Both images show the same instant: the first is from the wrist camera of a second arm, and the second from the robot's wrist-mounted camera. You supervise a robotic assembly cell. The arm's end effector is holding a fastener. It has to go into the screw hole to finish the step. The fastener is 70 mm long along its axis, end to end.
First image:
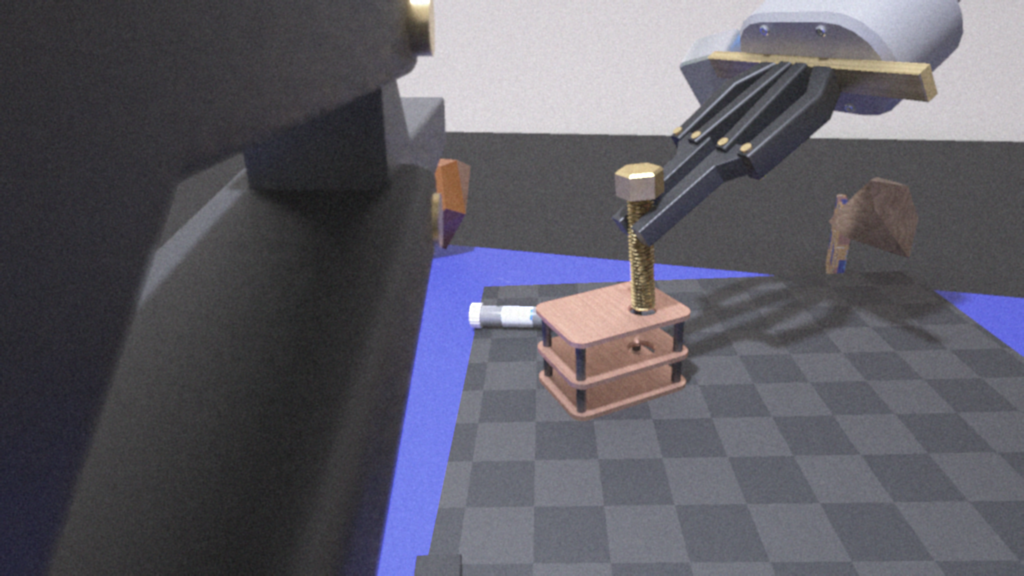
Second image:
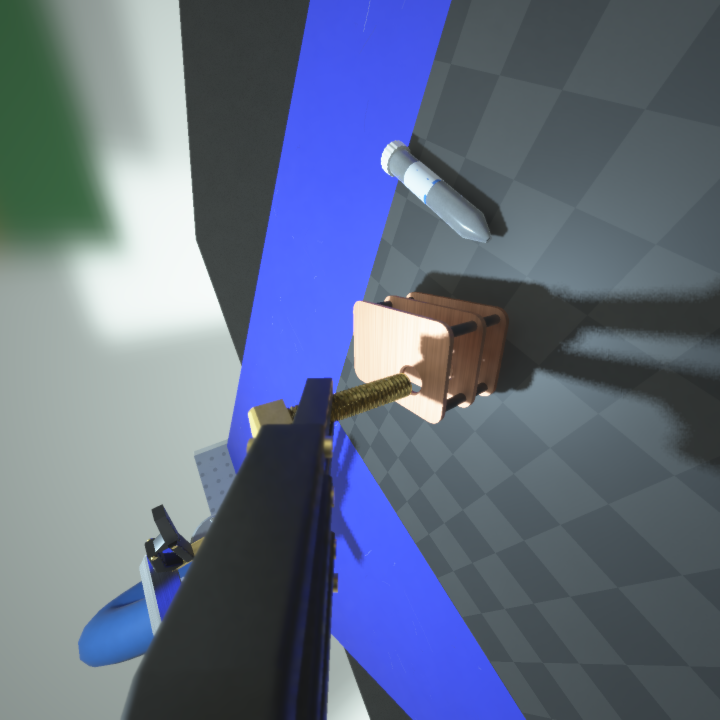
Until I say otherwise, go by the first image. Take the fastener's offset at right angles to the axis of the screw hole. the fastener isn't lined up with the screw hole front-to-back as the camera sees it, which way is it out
forward, toward the camera
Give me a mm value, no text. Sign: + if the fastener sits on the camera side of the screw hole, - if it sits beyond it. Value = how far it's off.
2
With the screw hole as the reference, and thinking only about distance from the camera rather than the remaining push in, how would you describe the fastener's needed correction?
Further from the camera
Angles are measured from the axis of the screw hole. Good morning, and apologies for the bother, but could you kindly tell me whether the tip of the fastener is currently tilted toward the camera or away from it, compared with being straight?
Away
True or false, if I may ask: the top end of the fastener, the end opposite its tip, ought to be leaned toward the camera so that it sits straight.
False
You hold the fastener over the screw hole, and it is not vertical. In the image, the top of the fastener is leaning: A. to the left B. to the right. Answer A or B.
A
